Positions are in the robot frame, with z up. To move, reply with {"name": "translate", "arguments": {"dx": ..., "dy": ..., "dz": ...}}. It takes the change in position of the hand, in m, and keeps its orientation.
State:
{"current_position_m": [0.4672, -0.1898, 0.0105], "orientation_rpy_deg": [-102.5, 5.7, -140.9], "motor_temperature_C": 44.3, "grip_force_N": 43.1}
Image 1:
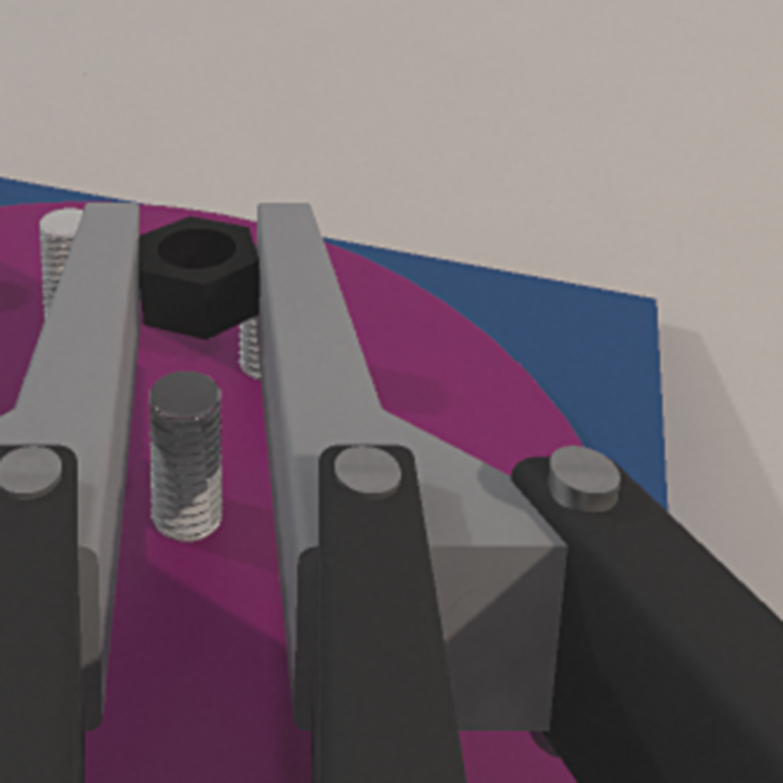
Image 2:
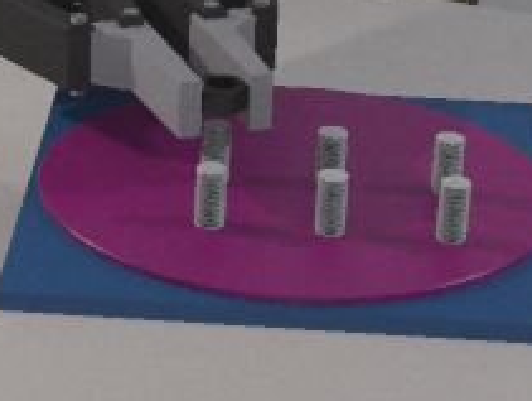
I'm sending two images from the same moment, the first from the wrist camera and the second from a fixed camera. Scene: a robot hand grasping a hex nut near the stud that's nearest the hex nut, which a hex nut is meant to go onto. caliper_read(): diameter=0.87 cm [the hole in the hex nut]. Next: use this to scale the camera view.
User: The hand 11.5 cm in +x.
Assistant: {"name": "translate", "arguments": {"dx": 0.1150, "dy": 0.0000, "dz": 0.0000}}
